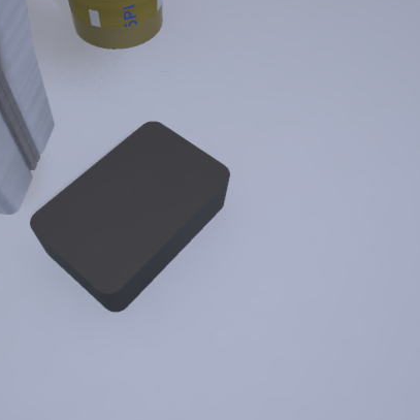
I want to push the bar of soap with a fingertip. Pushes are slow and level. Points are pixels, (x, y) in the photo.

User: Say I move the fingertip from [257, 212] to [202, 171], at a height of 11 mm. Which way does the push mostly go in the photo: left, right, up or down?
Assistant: left

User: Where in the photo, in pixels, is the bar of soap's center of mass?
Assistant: [135, 210]

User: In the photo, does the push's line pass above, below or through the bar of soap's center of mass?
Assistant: Above it

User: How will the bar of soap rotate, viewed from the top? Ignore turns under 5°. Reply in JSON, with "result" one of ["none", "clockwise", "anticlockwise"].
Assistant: {"result": "anticlockwise"}
